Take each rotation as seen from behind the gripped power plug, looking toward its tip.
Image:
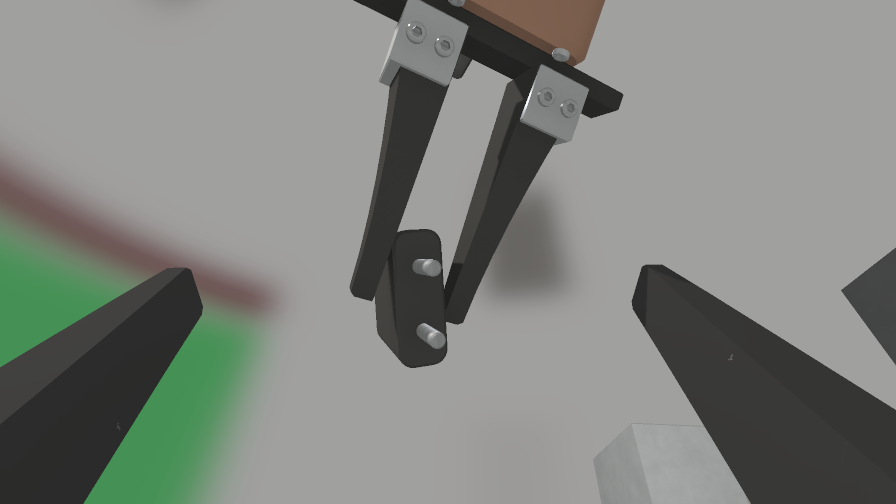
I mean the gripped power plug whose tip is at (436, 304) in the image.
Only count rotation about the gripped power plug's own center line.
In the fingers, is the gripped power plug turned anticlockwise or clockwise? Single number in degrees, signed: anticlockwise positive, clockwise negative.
-21.1

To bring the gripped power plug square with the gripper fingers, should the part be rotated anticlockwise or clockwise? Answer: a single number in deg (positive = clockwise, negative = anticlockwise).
-21.1
